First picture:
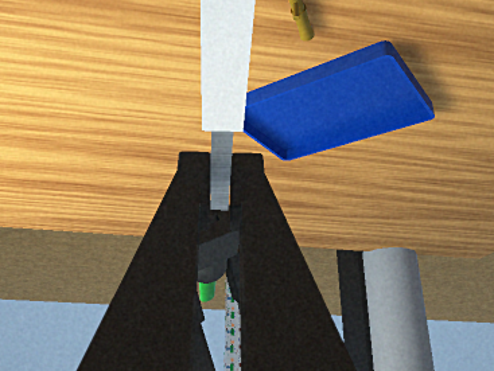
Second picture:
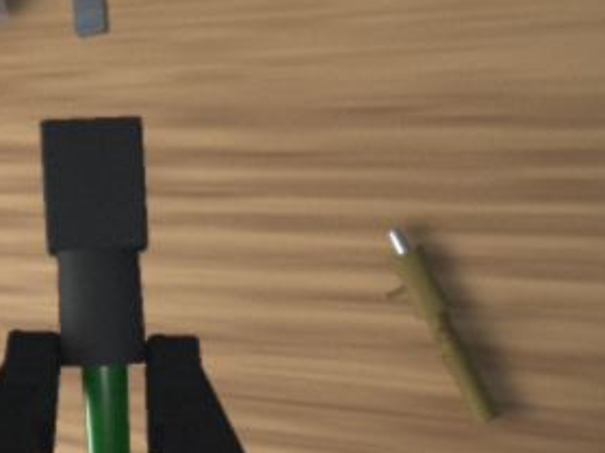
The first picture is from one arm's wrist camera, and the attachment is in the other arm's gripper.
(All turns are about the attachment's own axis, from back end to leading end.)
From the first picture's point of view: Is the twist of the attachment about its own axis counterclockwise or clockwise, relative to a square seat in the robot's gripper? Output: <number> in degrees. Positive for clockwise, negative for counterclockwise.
0
